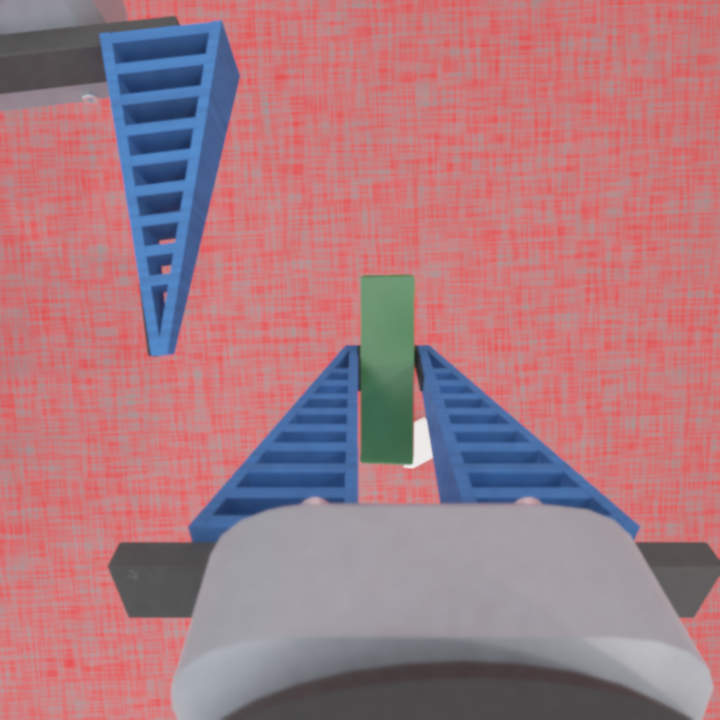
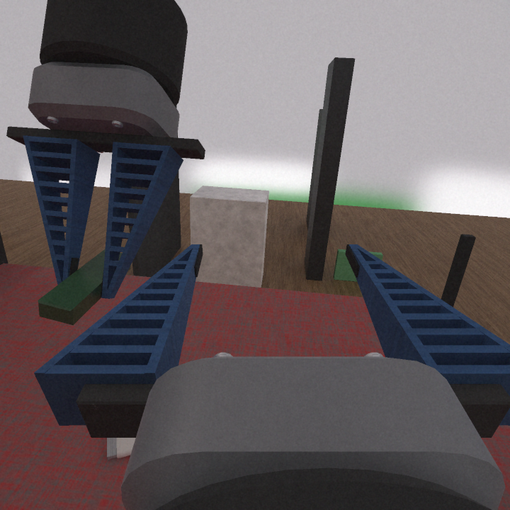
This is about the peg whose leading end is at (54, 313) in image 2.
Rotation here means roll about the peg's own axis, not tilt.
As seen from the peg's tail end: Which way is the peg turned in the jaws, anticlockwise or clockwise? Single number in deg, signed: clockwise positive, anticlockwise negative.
-9
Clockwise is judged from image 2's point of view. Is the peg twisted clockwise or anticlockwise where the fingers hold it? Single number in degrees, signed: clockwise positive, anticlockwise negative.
9
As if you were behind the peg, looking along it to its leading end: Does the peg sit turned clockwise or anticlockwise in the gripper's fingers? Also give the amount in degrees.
Anticlockwise, 9 deg
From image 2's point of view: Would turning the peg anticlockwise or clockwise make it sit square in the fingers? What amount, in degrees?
Anticlockwise, 9 deg
